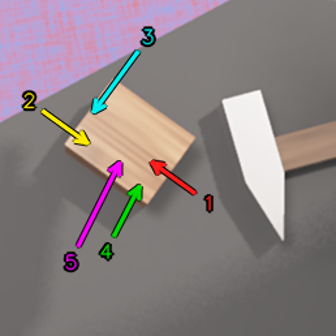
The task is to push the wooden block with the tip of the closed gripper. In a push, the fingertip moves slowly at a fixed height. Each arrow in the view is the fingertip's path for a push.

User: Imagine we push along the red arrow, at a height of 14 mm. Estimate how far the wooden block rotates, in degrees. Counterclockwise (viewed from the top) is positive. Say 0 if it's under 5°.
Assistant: 0
